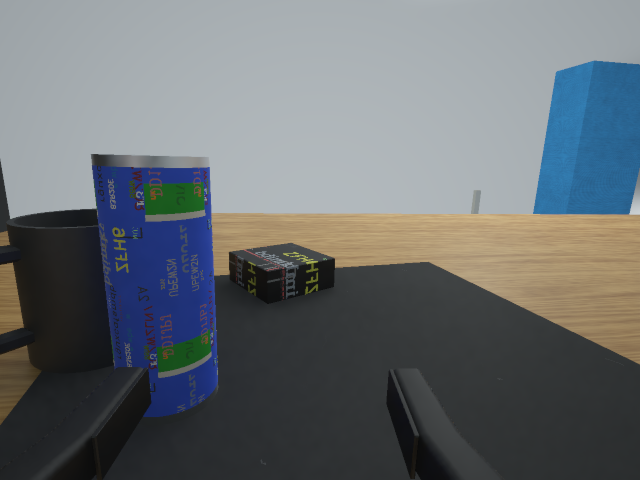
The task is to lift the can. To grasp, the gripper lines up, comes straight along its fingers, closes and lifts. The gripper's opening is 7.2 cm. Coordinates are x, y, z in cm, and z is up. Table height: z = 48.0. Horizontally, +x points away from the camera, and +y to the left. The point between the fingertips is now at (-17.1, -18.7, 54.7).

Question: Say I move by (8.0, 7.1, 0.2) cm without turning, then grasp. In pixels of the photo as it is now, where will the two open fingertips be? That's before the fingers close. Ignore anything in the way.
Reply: (83, 282) and (224, 284)

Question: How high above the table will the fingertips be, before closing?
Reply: 6.9 cm

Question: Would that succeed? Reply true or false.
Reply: true
